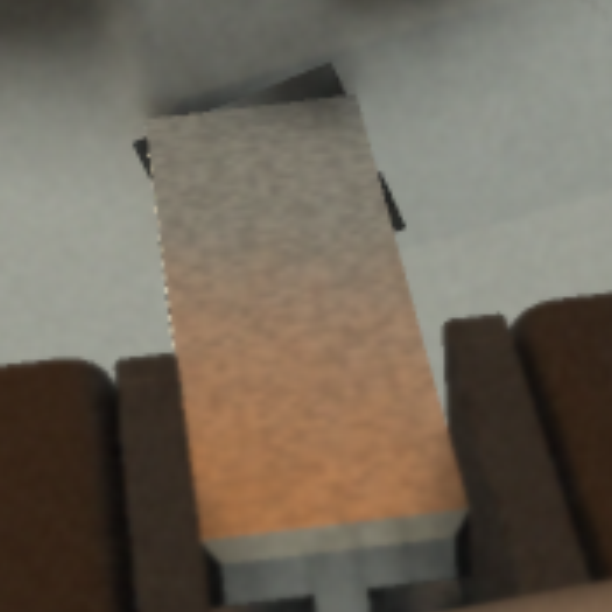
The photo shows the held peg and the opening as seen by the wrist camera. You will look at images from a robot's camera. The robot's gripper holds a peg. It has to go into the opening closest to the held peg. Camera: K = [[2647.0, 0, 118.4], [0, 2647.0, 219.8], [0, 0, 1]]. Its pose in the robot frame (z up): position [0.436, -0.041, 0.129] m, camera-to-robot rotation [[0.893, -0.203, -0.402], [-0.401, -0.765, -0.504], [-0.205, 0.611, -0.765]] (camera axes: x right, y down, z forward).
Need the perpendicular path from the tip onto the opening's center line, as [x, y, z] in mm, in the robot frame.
[0.6, -0.2, -0.2]
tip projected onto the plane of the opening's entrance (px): (257, 187)

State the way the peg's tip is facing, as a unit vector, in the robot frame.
[-0.28, 0.00, -0.96]
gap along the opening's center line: 0.1 mm

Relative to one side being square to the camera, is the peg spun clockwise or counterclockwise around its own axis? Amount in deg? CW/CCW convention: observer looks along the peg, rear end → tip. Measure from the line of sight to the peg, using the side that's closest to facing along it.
clockwise, 5 deg

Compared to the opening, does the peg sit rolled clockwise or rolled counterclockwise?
clockwise

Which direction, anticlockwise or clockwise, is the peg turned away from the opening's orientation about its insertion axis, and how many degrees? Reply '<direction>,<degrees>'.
clockwise,18

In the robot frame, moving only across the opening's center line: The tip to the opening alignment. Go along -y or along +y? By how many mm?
-y, 0.2 mm
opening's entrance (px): (271, 185)

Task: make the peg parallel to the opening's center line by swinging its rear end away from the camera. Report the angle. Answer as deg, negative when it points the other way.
0
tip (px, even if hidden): (257, 189)

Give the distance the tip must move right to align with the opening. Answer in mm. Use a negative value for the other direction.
+0.6
